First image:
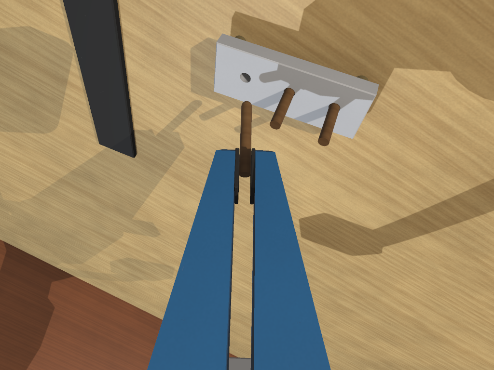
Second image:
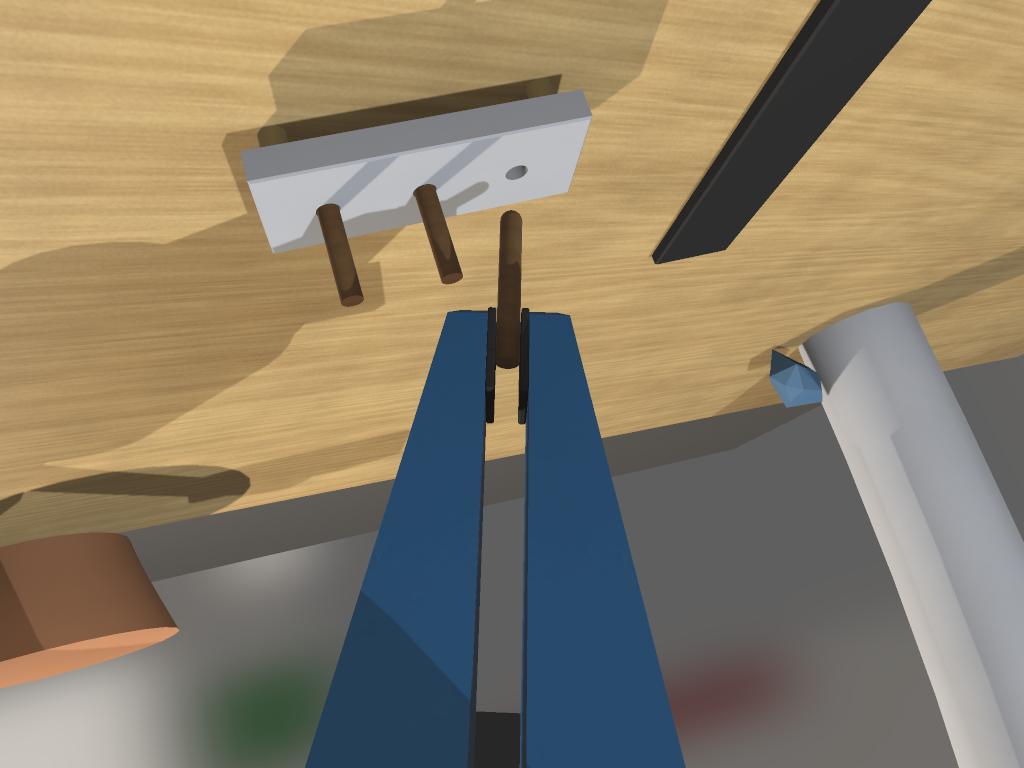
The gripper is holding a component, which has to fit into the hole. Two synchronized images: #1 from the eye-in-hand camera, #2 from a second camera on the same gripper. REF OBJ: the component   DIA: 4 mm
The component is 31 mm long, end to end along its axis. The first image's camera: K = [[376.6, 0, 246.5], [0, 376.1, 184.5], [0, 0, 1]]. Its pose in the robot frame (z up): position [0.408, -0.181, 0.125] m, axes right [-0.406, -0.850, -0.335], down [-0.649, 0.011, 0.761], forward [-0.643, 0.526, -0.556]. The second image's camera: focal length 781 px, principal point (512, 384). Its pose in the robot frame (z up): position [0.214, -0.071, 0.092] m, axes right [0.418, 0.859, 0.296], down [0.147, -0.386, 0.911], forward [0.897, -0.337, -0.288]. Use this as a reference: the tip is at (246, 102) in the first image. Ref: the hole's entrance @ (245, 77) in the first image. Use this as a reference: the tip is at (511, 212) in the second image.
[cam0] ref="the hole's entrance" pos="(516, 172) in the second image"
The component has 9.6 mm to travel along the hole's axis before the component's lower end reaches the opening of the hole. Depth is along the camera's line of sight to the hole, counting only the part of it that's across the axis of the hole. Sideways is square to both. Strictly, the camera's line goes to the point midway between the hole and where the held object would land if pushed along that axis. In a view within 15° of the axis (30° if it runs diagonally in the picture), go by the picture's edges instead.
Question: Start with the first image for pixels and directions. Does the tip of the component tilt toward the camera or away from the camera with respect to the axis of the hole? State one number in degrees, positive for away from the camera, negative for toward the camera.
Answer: -2

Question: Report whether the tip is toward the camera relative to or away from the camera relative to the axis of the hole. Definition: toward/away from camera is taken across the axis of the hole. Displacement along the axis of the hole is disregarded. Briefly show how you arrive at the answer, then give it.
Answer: The first image: tip at (246, 102), hole at (245, 77)
The second image: tip at (511, 212), hole at (516, 172)
Let g be the gap along the axis, d the offset away from the first image's camera, and s the offset to the right in the first image
s ≈ 4.9 mm
In the first image it looks 7.4 mm out along the axis: 0.67 g + 0.74 d - 0.02 s = 7.4
In the second image it looks 6.3 mm out along the axis: 0.86 g - 0.43 d - 0.28 s = 6.3
Solving: g = 9.6 mm, d = 1.4 mm
=> Away

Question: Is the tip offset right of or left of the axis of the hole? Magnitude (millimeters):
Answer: Right, 4.9 mm

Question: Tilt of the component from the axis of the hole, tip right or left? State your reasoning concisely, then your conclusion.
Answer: Tip at (246, 102)
30 mm back along its center line: (244, 171)
If it were straight, that would be at (216, 159)
The difference has a component of 31.0 px right
At about 2.96 px/mm, that's 31.0 / 2.96 = 10.5 mm
Its rear end leans asin(10.5 / 30) = 20° that way, so its tip points left
=> Left

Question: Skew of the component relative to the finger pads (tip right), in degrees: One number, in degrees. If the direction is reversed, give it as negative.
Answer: 0
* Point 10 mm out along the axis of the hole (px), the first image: (236, 93)
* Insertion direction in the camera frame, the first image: [0.33, -0.76, 0.56]
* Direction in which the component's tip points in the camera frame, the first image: [0.02, -0.89, 0.45]
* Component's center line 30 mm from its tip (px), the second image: (507, 356)
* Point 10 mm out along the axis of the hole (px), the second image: (532, 217)
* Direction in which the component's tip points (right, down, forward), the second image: [0.02, -0.89, 0.45]
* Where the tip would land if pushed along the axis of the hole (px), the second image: (496, 168)
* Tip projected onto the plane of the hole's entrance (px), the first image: (254, 86)

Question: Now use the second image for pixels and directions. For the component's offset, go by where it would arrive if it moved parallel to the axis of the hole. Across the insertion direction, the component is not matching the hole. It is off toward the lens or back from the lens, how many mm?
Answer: Toward the lens, 3.8 mm.

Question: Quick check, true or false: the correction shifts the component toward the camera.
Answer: False

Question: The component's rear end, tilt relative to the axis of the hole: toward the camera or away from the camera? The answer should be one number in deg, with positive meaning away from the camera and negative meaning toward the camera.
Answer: -13

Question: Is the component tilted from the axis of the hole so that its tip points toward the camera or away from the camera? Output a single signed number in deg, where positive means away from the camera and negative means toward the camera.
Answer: 13
